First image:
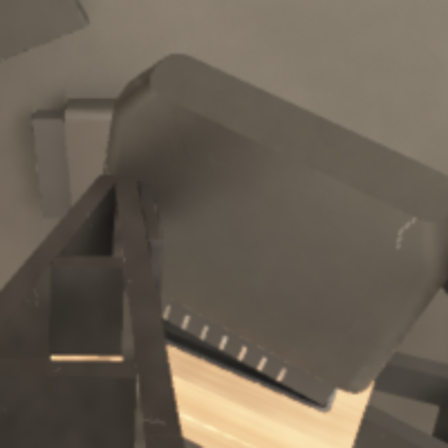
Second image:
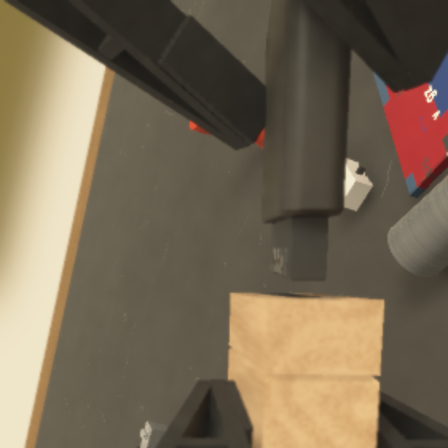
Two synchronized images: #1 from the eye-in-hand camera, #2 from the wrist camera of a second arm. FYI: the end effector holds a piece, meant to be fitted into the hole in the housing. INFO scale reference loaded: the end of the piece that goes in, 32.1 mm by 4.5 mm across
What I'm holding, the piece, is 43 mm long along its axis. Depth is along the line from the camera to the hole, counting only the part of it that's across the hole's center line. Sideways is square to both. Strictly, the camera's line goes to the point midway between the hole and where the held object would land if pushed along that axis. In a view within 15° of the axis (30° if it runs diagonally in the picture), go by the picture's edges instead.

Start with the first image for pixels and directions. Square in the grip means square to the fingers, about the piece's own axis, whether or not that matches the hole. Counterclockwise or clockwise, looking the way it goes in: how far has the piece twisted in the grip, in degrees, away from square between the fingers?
clockwise, 30 degrees
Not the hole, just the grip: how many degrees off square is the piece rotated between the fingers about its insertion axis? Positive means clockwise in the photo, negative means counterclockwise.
30°
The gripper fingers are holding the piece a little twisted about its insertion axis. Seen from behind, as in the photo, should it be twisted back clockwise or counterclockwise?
Counterclockwise
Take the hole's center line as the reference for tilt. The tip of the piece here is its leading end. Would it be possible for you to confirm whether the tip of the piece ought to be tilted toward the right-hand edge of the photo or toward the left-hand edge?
It ought to be tilted toward the right-hand edge.
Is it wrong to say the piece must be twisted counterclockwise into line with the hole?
No
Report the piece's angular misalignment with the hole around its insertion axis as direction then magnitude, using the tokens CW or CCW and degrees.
CW 5
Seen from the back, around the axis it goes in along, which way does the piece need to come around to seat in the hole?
Counterclockwise
